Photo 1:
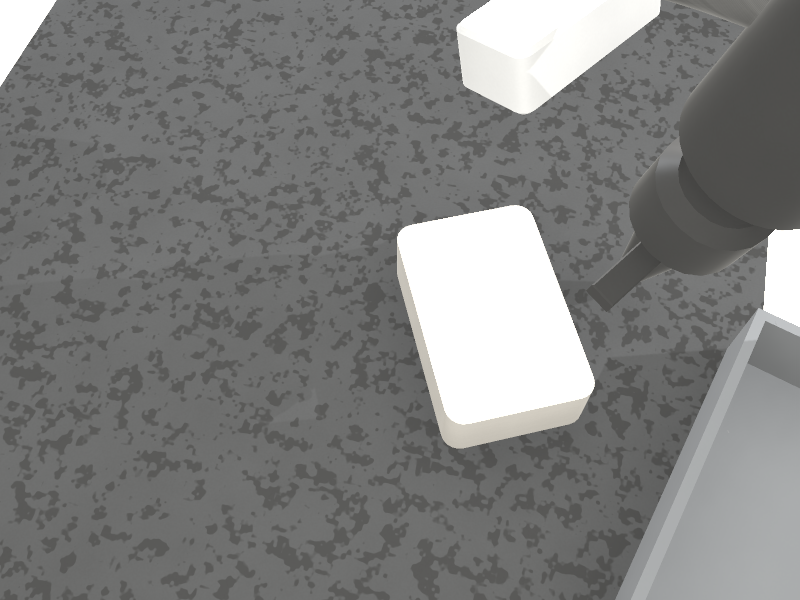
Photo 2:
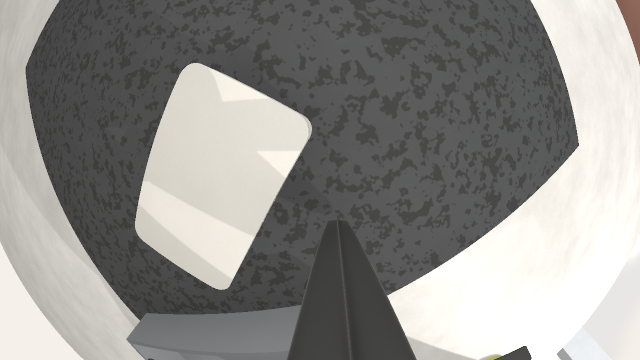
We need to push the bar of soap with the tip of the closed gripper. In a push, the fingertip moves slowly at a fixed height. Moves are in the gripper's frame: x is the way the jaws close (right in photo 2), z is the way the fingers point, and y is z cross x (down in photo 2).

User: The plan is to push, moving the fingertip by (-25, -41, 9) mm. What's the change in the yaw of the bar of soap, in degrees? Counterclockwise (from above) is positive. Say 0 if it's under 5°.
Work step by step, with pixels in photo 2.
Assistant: The push goes from (337, 223) to (280, 132).
In photo 2, it goes mostly up.
The center of mass is at (212, 181). Projected to the push's height, it's at (218, 178).
The push's line passes right of the center of mass.
Pushing up, right of the center of mass, turns it counterclockwise.
Answer: 20

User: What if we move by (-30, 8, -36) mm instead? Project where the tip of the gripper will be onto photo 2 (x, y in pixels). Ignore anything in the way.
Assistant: (261, 293)
